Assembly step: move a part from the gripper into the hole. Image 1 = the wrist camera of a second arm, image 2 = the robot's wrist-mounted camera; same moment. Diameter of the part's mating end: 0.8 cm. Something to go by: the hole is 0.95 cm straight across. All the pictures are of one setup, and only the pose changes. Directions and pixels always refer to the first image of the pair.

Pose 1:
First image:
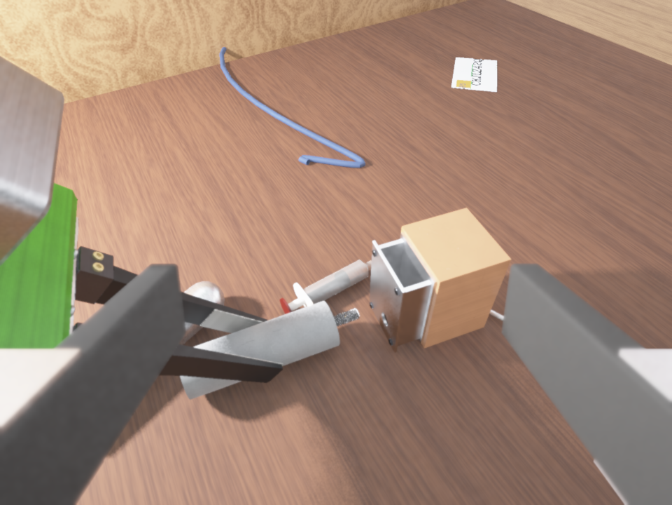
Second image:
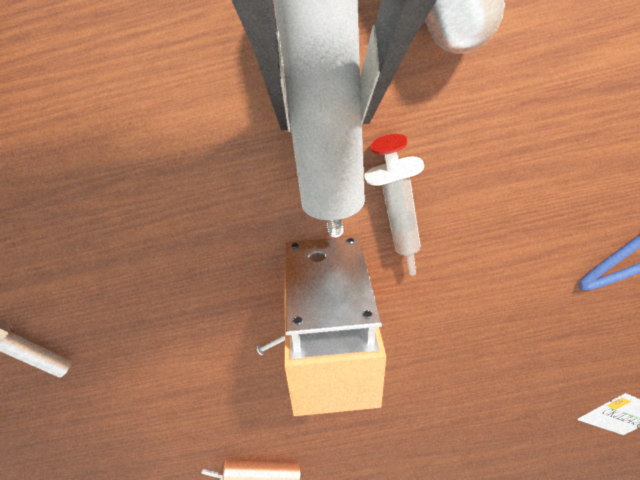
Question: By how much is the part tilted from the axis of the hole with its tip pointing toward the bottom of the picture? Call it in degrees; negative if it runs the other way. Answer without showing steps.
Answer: -2

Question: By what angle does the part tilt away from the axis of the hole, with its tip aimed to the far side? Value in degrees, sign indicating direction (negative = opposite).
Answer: 2

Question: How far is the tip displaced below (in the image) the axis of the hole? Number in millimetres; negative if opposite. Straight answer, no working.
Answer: -9.2
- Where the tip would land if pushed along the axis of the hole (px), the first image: (378, 306)

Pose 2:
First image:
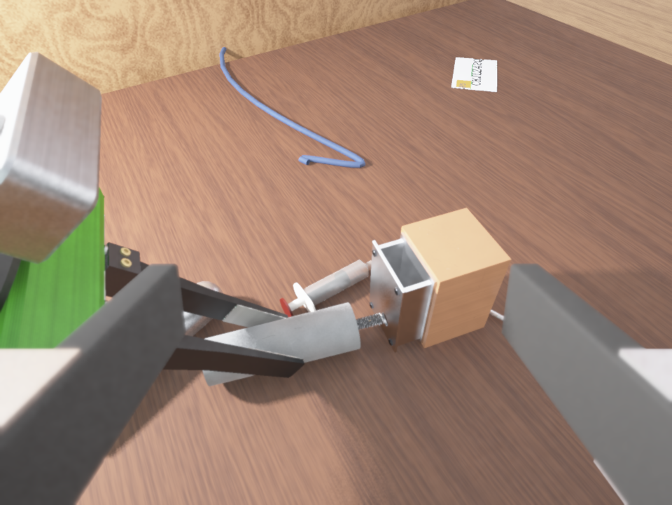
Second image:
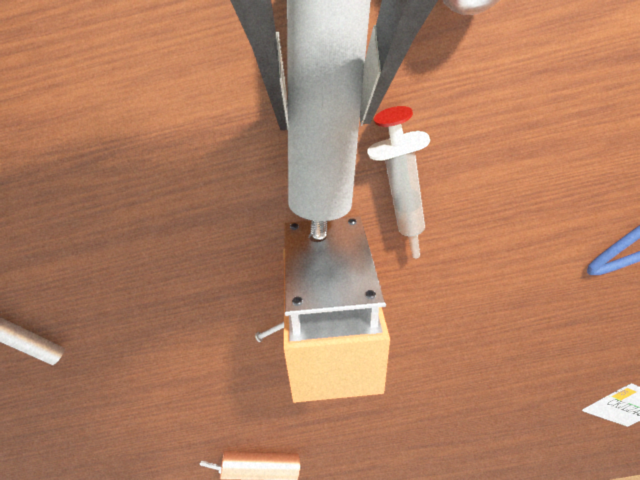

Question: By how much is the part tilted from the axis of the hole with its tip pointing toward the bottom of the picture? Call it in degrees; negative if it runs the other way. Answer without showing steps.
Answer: 4

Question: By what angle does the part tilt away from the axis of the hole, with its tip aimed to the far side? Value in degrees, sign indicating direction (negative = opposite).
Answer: -3

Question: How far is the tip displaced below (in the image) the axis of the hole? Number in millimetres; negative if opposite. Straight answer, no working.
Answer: -1.1
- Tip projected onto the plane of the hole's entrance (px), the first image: (384, 317)

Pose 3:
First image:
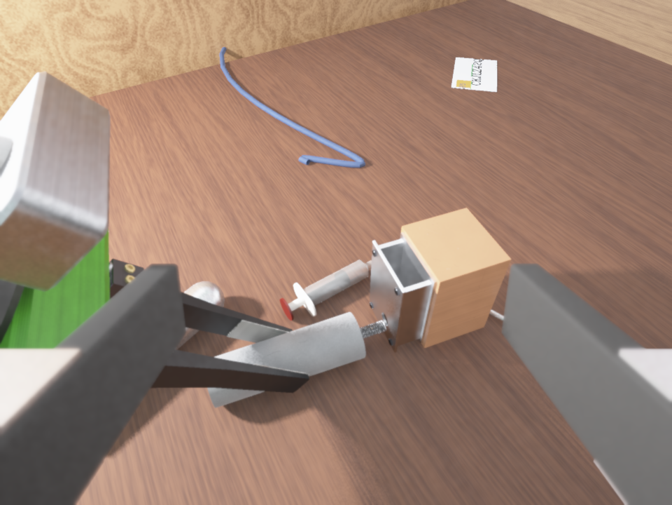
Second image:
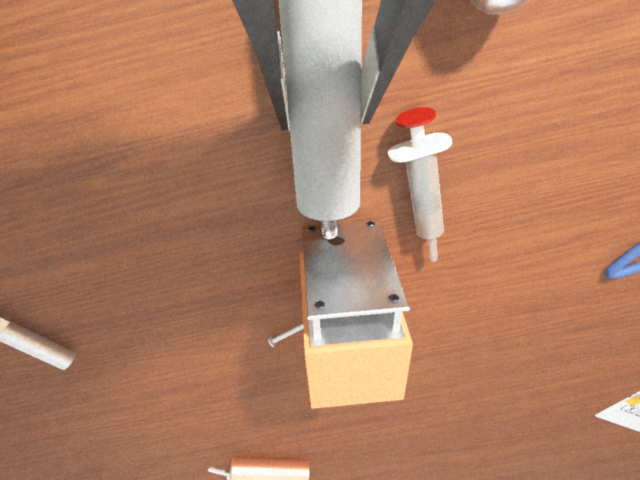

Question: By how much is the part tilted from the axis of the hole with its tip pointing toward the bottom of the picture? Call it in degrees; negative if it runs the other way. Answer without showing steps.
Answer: 0

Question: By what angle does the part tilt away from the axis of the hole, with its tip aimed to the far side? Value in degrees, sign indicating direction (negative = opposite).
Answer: 0

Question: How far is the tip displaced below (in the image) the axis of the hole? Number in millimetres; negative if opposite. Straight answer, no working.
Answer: 3.9
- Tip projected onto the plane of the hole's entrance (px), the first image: (386, 324)
